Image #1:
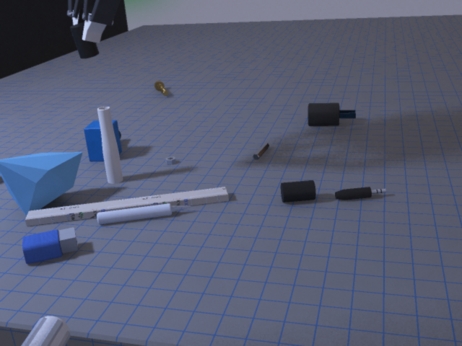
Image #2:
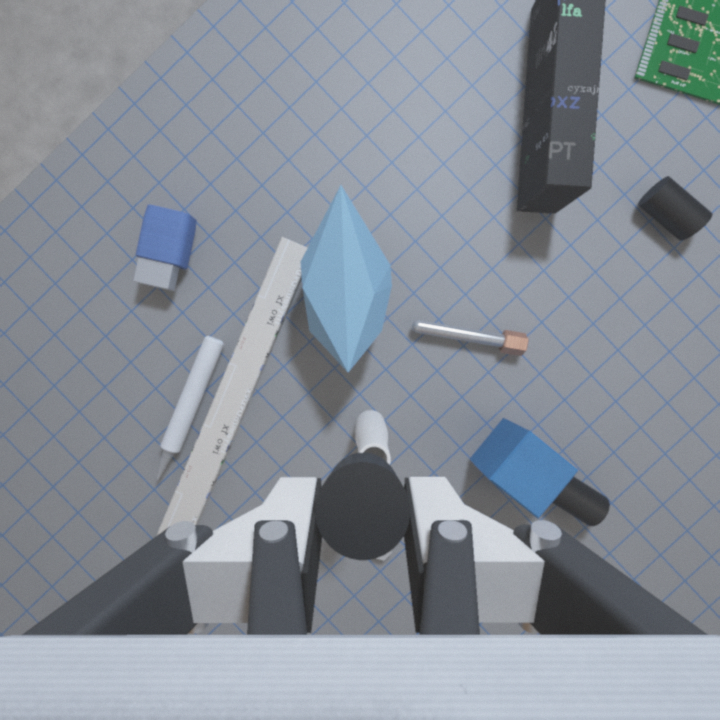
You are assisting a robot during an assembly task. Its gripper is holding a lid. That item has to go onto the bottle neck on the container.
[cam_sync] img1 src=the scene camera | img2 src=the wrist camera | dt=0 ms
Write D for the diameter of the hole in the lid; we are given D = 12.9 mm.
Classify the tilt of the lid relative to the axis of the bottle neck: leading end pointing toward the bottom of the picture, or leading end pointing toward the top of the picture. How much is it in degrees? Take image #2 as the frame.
down, 9 degrees
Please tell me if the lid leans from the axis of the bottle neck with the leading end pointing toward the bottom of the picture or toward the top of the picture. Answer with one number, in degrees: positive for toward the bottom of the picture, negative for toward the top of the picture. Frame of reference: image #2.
9
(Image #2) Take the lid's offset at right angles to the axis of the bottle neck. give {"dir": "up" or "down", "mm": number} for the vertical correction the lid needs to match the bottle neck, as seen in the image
{"dir": "down", "mm": 5.7}
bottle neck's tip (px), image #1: (103, 108)
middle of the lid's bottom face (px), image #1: (89, 55)
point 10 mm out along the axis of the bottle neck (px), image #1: (101, 97)
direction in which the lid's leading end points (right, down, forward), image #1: [0.20, 0.86, 0.46]
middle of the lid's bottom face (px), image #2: (363, 488)
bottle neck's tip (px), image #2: (374, 459)
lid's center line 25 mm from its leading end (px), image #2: (362, 507)
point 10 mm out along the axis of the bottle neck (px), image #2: (374, 467)
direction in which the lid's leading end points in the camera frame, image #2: [0.01, 0.14, 0.99]
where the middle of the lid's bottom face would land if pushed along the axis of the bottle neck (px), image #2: (363, 443)
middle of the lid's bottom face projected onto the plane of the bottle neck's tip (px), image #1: (99, 110)
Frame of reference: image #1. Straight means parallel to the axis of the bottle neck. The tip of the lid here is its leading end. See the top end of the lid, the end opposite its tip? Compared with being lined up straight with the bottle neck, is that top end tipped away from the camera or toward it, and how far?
Toward the camera, 3 degrees.
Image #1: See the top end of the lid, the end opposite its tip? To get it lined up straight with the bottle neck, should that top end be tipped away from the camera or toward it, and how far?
Away from the camera, 3 degrees.
